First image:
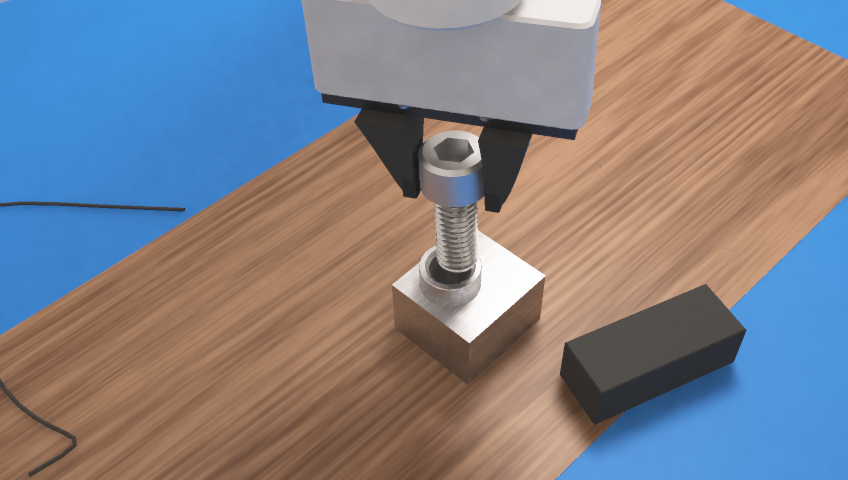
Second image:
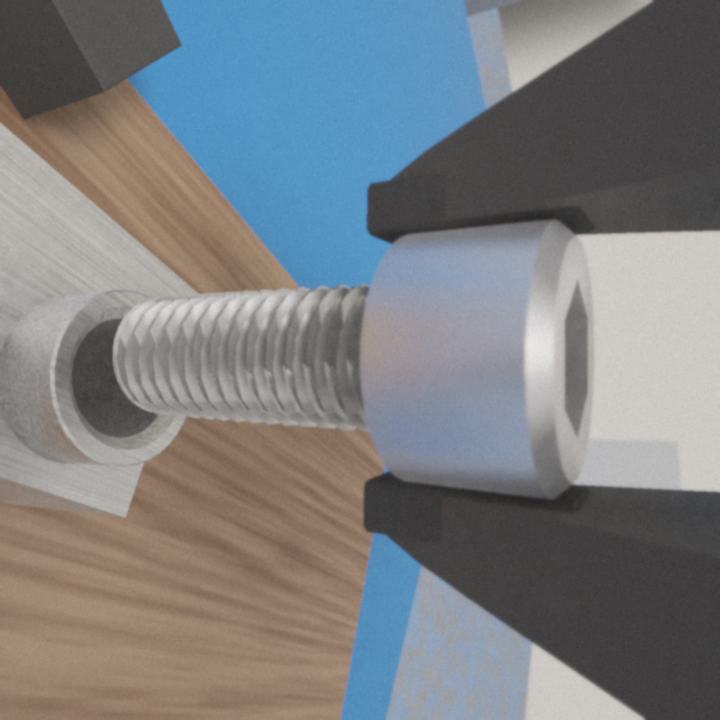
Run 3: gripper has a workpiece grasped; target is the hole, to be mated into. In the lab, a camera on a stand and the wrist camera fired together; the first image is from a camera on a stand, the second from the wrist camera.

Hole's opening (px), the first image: (450, 265)
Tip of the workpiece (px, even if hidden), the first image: (457, 258)
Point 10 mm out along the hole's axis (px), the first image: (450, 251)
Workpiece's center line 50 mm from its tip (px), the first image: (454, 179)
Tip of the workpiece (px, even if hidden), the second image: (160, 355)
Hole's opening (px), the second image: (132, 377)
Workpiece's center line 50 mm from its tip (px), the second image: (438, 358)
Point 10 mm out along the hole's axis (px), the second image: (176, 376)
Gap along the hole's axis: 6.3 mm
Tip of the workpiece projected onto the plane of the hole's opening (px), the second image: (133, 356)
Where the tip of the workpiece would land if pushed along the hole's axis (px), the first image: (457, 267)

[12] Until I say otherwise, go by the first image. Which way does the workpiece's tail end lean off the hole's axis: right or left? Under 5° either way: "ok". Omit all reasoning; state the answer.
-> ok

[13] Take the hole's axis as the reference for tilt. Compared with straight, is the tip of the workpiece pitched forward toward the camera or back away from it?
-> The tip is pitched forward toward the camera.

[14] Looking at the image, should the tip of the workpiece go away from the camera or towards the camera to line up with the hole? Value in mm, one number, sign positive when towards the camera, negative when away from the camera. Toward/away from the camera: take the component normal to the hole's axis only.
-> -1.1

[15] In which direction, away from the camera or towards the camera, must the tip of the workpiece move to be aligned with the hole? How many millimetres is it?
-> Away, 1.1 mm

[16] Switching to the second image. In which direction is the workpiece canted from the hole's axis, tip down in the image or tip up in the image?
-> Up

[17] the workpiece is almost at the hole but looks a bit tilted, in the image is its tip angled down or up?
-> its tip is angled up.
